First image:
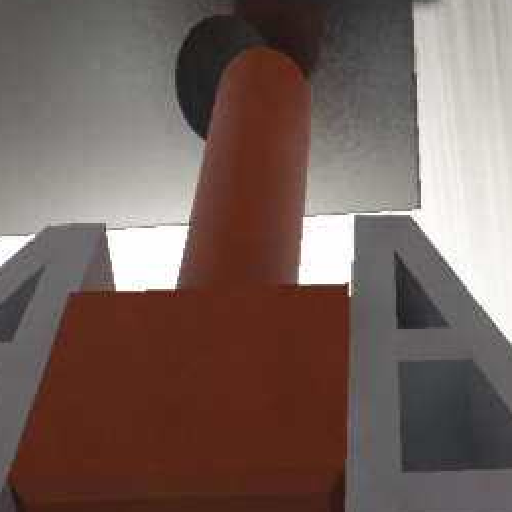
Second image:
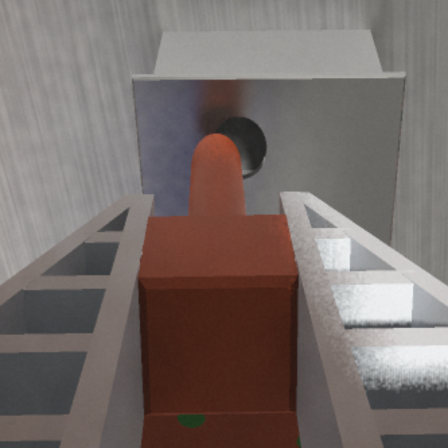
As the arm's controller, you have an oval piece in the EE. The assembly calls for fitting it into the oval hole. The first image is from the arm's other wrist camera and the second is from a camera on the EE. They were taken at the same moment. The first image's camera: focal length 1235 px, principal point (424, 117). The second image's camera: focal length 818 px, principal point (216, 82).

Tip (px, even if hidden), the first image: (265, 103)
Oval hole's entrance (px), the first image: (226, 83)
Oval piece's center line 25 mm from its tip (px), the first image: (243, 250)
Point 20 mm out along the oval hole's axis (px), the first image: (211, 141)
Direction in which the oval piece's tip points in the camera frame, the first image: [-0.04, -0.50, 0.87]
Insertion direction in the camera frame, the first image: [-0.09, -0.29, 0.95]
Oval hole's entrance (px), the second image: (239, 148)
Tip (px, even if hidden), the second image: (216, 166)
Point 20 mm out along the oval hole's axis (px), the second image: (237, 211)
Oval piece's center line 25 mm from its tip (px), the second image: (217, 223)
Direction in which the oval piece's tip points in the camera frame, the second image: [-0.01, -0.27, 0.96]
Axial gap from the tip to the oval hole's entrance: 6.8 mm
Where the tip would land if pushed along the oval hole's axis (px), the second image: (217, 146)
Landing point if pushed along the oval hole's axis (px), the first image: (267, 85)
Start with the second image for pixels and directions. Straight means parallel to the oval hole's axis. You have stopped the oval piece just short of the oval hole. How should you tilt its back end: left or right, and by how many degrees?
Left, 2°
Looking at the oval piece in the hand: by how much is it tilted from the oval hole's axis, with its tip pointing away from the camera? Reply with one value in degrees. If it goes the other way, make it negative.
+13
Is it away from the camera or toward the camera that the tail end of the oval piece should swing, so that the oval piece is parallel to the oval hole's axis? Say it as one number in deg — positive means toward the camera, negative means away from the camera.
-13
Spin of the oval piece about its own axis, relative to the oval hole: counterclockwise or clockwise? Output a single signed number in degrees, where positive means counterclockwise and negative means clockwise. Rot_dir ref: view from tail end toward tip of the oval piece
-1
